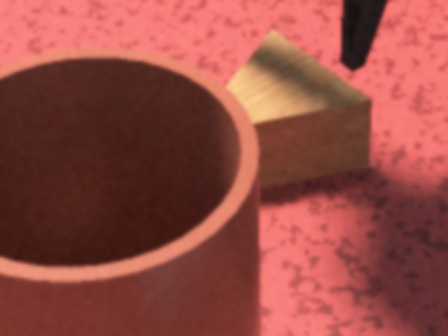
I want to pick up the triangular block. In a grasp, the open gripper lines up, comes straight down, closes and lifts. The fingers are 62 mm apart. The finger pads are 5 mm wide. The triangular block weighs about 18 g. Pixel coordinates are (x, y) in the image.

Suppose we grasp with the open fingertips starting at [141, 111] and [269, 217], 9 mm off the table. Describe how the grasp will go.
It's held firmly, and lifts cleanly.
